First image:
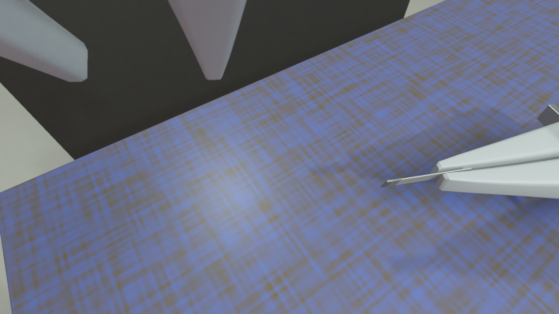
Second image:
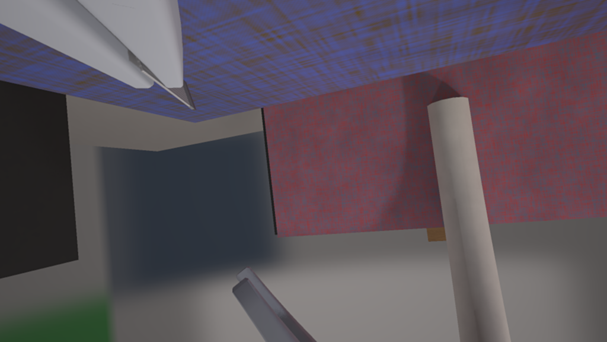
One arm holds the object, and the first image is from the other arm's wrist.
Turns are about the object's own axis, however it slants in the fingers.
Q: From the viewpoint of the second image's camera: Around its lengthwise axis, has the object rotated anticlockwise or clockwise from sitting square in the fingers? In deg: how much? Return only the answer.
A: 18 degrees anticlockwise
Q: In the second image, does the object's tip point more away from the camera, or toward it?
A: away
